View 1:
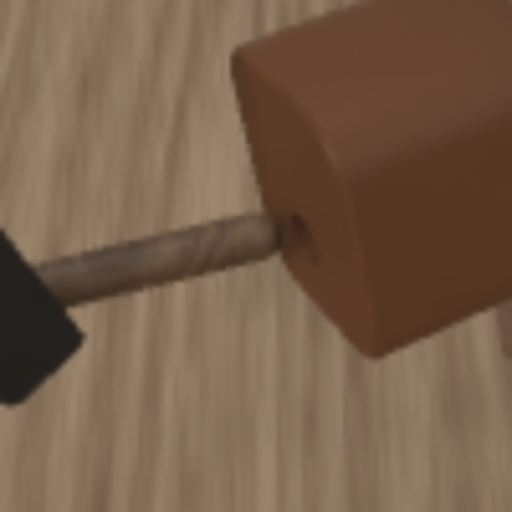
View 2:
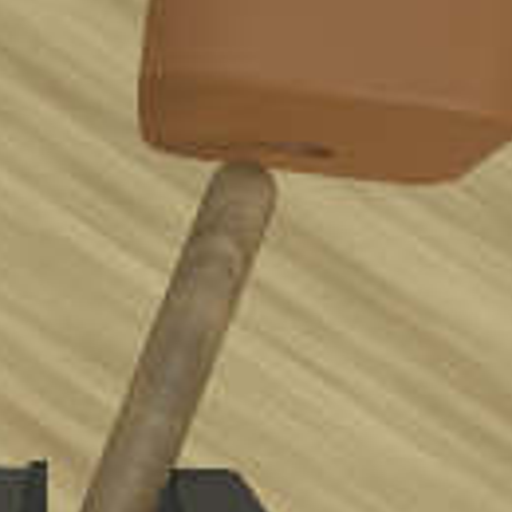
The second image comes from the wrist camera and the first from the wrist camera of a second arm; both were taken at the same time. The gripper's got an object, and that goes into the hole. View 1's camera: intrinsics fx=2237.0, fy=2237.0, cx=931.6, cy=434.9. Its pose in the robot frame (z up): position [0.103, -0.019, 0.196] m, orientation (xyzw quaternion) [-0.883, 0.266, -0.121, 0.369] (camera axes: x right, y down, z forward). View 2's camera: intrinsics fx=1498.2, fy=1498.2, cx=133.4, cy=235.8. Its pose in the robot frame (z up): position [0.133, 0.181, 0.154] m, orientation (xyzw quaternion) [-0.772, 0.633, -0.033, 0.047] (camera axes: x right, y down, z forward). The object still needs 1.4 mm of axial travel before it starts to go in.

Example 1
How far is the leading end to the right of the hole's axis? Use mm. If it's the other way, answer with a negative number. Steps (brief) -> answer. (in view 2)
Leading end at (254, 162), hole at (295, 149)
Gap along the axis ≈ 1.4 mm
Pushed straight in, it lands at (256, 144)
Its miss has a component of 39.1 px to the left
Scale that way ≈ 13.05 px/mm
Offset = 39.1 / 13.05 = 3.0 mm
=> -3.0

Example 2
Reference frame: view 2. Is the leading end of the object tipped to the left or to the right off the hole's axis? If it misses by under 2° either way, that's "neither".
right
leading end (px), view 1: (281, 230)
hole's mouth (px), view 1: (306, 239)
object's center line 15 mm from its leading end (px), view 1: (141, 264)
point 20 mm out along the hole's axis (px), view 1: (131, 312)
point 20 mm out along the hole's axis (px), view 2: (266, 409)
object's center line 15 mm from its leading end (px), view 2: (183, 344)
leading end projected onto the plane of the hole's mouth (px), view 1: (293, 225)
